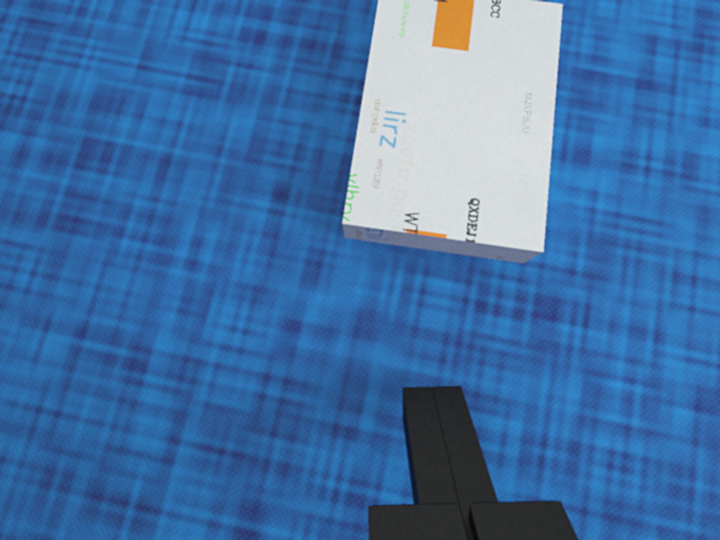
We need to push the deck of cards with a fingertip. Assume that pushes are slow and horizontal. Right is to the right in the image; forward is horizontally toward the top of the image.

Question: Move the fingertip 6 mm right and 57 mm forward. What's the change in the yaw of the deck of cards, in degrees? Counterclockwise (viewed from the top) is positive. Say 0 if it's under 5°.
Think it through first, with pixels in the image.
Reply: The push goes from (430, 397) to (443, 213).
In the image, it goes mostly up.
The center of mass is at (452, 122).
The push's line passes through the center of mass.
Pushing up, through the center of mass, slides it with almost no turn.
Answer: 0
